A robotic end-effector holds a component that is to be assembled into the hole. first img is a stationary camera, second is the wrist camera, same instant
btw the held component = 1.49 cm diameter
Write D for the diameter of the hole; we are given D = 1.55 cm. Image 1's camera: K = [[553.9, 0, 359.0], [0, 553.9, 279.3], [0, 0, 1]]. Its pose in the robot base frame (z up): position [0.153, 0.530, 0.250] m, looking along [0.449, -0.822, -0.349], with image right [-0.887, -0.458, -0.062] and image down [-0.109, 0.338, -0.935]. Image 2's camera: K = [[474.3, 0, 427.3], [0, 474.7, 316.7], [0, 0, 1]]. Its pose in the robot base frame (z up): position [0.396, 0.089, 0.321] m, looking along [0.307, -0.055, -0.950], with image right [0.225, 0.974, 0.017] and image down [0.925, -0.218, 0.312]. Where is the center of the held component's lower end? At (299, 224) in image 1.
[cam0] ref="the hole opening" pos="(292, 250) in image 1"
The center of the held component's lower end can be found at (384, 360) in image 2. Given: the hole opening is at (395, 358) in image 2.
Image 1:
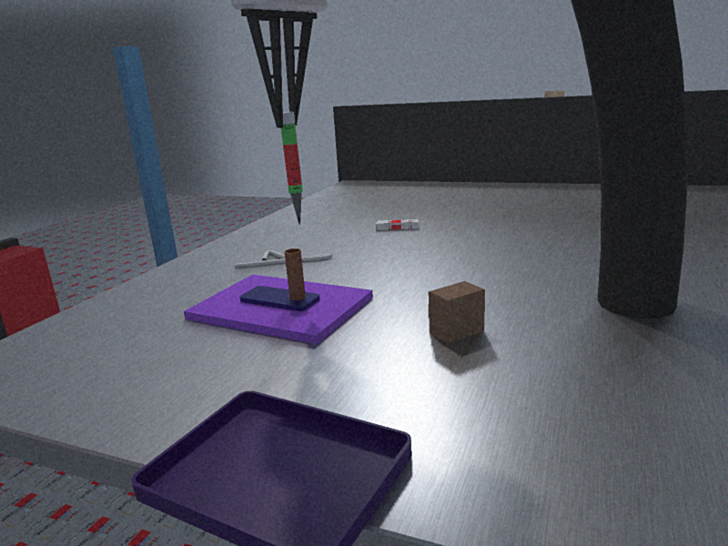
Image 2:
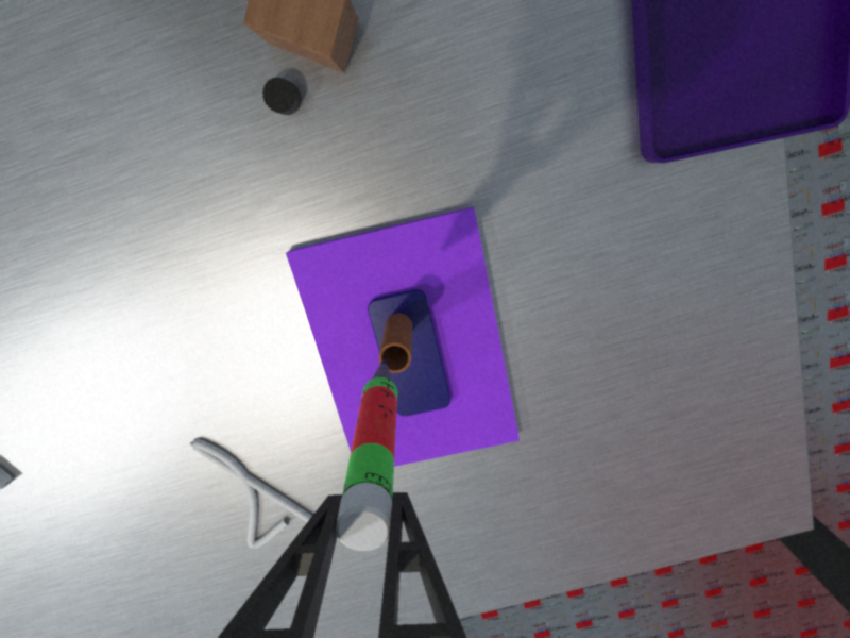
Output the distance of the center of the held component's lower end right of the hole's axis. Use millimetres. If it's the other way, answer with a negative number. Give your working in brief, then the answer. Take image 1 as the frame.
Leading end at (299, 224), hole at (292, 250)
Gap along the axis ≈ 30.7 mm
Pushed straight in, it lands at (302, 251)
Its miss has a component of 9.8 px right
Scale that way ≈ 0.92 px/mm
Offset = 9.8 / 0.92 = 10.7 mm
Answer: +10.7
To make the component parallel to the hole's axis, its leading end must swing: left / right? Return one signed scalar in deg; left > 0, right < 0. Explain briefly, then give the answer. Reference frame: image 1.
Leading end at (299, 224)
50 mm back along its center line: (294, 178)
If it were straight, that would be at (294, 177)
The difference has a component of 0.7 px left
At about 0.96 px/mm, that's 0.7 / 0.96 = 0.7 mm
Its rear end leans asin(0.7 / 50) = 1° that way, so its leading end points right
Answer: +1
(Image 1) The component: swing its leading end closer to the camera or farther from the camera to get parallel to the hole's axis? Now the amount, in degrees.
1° closer
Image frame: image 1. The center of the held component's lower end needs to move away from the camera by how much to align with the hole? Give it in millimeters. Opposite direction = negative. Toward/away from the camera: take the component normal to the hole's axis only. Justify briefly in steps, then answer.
Image 1: leading end at (299, 224), hole at (292, 250)
Image 2: leading end at (384, 360), hole at (395, 358)
Let g be the gap along the axis, d the offset away from image 1's camera, and s the offset to the right in image 1
s ≈ 10.7 mm
In image 1 it looks 27.5 mm out along the axis: 0.96 g + 0.29 d = 27.5
In image 2 it looks 1.7 mm out along the axis: 0.39 g + 0.76 d - 0.52 s = 1.7
Solving: g = 30.5 mm, d = -6.1 mm
Answer: +6.1
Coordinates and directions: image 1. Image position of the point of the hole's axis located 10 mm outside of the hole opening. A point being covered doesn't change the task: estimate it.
(291, 242)
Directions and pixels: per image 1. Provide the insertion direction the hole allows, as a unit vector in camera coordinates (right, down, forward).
[0.06, 0.93, 0.35]
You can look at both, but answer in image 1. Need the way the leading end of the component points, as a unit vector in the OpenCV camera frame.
[0.08, 0.93, 0.37]
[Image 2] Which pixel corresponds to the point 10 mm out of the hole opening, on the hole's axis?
(394, 365)
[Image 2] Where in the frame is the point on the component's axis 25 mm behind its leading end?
(381, 382)
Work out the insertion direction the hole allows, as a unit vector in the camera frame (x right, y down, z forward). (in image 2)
[-0.02, -0.31, 0.95]
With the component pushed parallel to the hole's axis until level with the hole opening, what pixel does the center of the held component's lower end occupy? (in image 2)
(388, 338)
